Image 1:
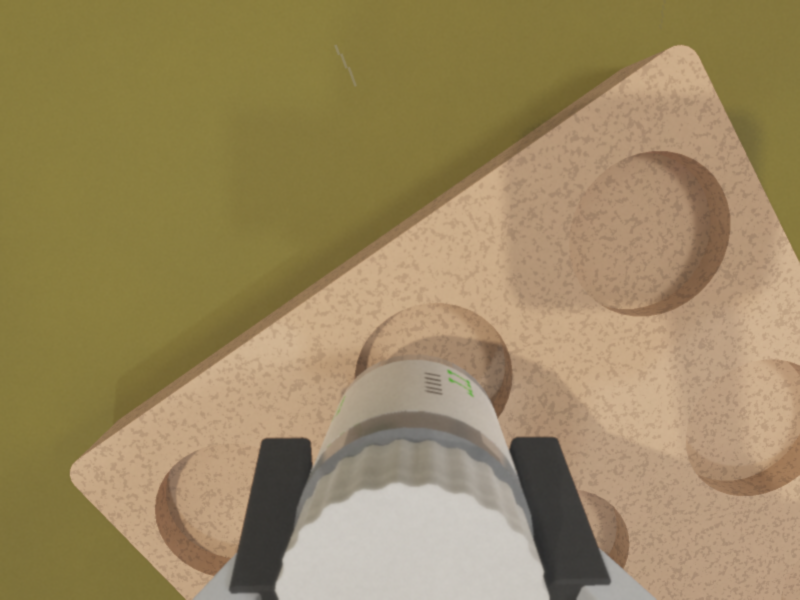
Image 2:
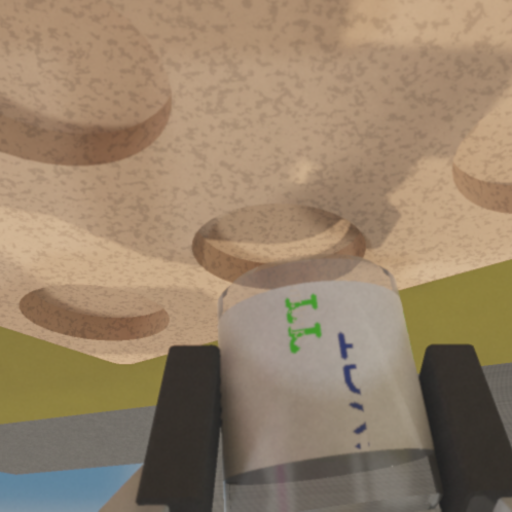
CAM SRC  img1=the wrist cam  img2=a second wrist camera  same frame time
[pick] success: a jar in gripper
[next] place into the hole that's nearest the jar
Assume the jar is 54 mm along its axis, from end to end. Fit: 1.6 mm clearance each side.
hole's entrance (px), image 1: (434,380)
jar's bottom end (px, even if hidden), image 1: (415,429)
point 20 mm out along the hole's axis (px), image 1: (445,415)
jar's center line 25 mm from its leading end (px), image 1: (413,487)
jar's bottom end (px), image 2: (306,289)
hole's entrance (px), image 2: (279,252)
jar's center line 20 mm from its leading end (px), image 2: (319,387)
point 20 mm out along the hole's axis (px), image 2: (278,335)
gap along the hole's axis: 12.7 mm
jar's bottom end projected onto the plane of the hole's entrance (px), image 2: (305,237)
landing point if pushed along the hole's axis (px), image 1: (410,405)

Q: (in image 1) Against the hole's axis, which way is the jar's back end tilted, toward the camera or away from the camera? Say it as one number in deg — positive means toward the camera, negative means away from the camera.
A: 4

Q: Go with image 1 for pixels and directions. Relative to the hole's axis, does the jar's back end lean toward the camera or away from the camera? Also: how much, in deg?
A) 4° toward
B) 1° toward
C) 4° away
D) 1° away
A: A

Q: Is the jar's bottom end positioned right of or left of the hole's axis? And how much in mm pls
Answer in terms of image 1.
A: left, 7.3 mm

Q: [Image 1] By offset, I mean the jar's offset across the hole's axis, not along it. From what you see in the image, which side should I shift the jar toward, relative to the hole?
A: The right

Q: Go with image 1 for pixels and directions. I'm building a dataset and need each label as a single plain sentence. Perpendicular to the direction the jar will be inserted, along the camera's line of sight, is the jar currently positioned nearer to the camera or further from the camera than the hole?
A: It is positioned further from the camera.

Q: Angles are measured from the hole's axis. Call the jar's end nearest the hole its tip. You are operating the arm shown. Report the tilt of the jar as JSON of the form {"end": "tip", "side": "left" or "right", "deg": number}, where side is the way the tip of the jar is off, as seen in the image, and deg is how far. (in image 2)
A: {"end": "tip", "side": "left", "deg": 6}

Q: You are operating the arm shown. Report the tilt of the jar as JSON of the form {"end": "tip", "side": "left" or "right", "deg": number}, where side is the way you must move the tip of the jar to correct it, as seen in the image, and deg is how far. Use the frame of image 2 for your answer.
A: {"end": "tip", "side": "right", "deg": 6}
